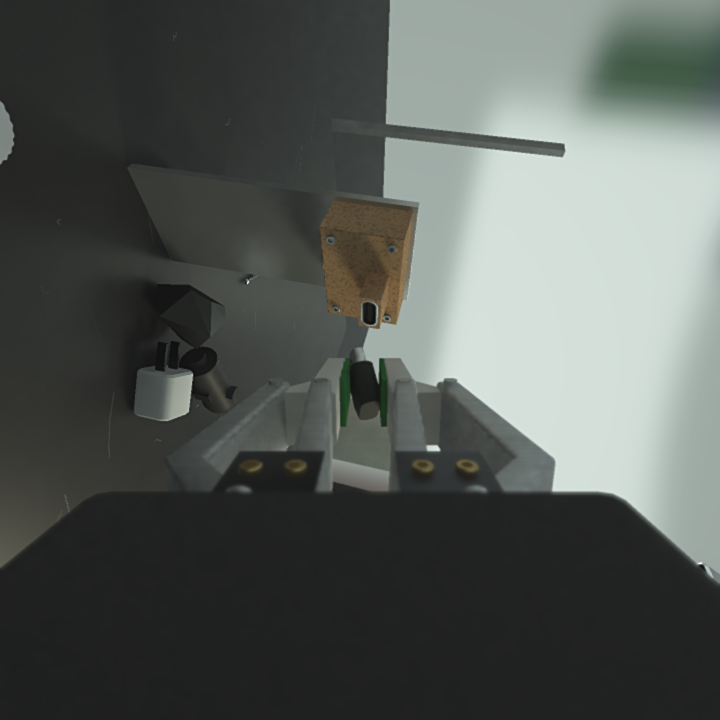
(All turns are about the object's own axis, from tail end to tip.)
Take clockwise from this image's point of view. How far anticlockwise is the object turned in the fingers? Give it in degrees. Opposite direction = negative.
-6
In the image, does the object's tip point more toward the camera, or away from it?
away
